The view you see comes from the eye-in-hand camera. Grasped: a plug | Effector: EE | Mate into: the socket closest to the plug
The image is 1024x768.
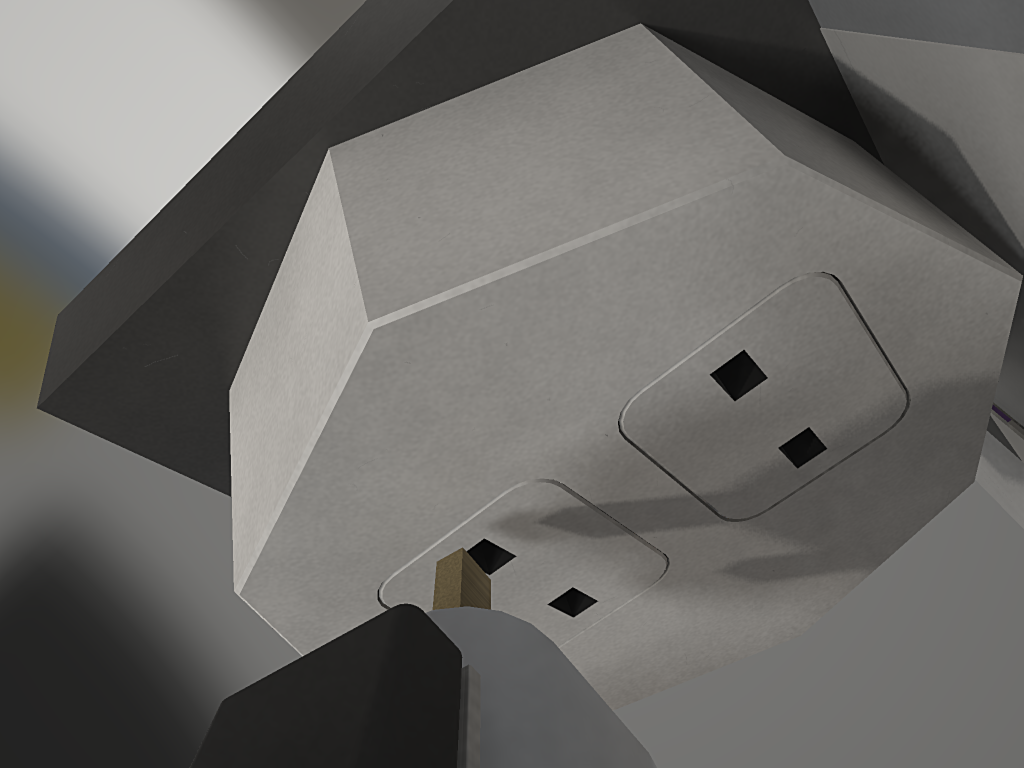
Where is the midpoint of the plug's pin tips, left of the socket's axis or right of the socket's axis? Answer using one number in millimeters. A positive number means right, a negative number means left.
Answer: -4.6

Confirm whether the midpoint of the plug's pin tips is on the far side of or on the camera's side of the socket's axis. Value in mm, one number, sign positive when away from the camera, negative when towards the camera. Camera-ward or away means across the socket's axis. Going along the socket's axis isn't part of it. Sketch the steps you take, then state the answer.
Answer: Leading end at (511, 622), socket at (532, 581)
Gap along the axis ≈ 10.2 mm
Pushed straight in, it lands at (492, 560)
Its miss has a component of 32.8 px towards the camera
Scale that way ≈ 3.82 px/mm
Offset = 32.8 / 3.82 = 8.6 mm
=> -8.6

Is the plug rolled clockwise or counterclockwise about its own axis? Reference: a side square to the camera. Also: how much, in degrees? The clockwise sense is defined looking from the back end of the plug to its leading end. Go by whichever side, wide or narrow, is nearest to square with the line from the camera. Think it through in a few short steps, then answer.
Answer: Across its leading end, its midline runs from (498, 628) to (524, 615)
Square to the camera, that would run from (496, 622) to (526, 621)
So it's rolled about 32° counterclockwise
=> 32° counterclockwise

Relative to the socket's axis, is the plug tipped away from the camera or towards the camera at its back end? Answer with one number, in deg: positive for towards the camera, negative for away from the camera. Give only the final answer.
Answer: +18

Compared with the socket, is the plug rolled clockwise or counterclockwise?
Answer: Clockwise

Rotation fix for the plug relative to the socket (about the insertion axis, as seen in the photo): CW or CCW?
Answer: CCW

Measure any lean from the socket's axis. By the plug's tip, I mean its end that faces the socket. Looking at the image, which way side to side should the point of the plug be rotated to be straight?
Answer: Left

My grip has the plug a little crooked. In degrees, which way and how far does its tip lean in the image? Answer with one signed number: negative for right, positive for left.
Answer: -10°

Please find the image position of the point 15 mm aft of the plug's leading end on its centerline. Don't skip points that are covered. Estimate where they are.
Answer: (514, 713)

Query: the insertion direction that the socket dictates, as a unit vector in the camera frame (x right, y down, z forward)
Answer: [-0.26, -0.66, 0.71]

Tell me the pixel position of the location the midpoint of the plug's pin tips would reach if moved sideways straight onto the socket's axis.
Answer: (552, 641)
